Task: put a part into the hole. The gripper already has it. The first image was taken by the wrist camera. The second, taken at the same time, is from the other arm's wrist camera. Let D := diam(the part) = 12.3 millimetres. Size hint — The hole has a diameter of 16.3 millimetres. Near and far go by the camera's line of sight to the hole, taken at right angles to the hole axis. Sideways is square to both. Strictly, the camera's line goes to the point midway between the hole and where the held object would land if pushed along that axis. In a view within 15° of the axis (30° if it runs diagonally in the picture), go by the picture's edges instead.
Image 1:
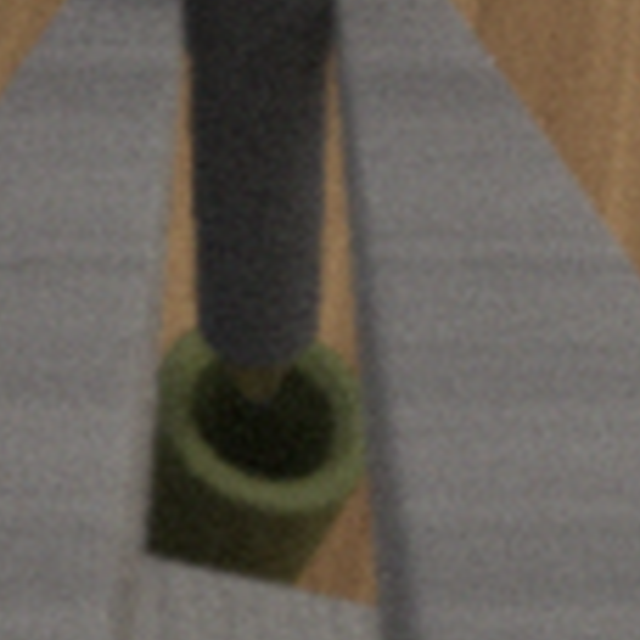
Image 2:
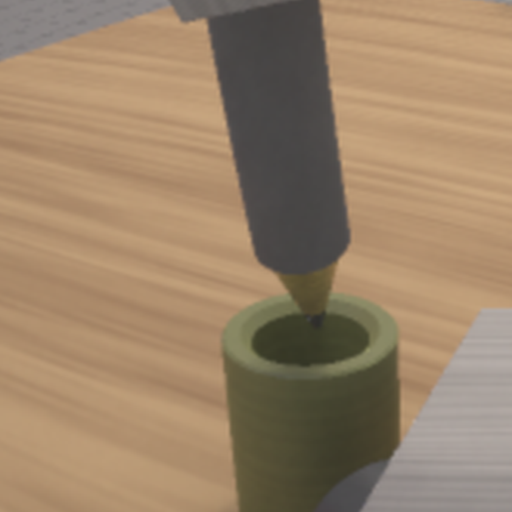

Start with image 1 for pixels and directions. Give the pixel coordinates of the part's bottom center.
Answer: (258, 407)

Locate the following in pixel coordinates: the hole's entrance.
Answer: (268, 406)

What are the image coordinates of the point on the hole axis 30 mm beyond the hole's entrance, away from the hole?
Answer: (363, 226)

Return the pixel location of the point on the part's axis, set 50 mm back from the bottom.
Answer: (258, 65)

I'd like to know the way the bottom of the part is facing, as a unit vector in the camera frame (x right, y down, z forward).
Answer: [0.00, 0.73, 0.69]

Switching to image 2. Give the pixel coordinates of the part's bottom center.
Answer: (317, 325)

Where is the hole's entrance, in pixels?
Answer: (309, 330)

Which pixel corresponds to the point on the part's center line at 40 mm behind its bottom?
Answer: (272, 72)

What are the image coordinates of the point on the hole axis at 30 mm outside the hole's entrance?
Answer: (303, 119)

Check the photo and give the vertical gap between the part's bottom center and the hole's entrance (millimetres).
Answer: 1.9 mm

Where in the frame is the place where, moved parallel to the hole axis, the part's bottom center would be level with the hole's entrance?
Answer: (318, 338)

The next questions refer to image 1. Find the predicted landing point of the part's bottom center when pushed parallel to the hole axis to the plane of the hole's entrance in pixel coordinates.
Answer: (252, 418)

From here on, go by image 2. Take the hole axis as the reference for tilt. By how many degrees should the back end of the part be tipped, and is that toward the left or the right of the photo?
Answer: 6°, toward the right.

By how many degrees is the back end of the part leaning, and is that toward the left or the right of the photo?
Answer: 6°, toward the left.

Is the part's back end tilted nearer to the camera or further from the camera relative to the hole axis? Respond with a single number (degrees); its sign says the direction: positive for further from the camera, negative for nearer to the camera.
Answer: -16

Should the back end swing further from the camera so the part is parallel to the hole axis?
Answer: Yes

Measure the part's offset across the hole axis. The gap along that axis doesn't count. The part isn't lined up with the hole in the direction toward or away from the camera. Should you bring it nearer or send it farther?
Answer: Farther

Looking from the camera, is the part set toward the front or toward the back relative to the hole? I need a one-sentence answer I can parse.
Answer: It is set toward the front.
